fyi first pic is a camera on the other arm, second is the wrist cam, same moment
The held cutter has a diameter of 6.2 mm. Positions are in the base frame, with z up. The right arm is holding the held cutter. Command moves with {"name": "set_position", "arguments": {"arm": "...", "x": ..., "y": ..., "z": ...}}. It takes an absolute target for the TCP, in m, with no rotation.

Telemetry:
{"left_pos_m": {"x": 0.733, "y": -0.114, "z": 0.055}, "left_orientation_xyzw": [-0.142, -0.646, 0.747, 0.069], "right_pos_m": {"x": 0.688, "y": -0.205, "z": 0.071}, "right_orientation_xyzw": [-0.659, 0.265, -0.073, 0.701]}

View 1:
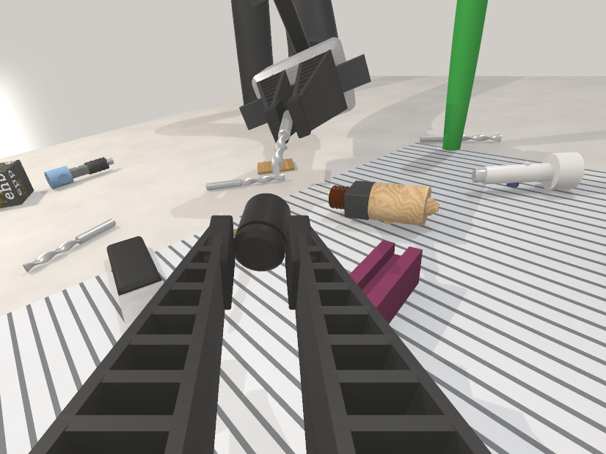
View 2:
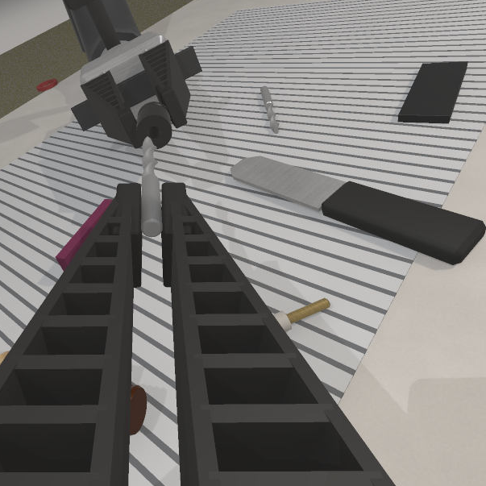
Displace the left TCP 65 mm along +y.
{"name": "set_position", "arguments": {"arm": "left", "x": 0.733, "y": -0.049, "z": 0.055}}
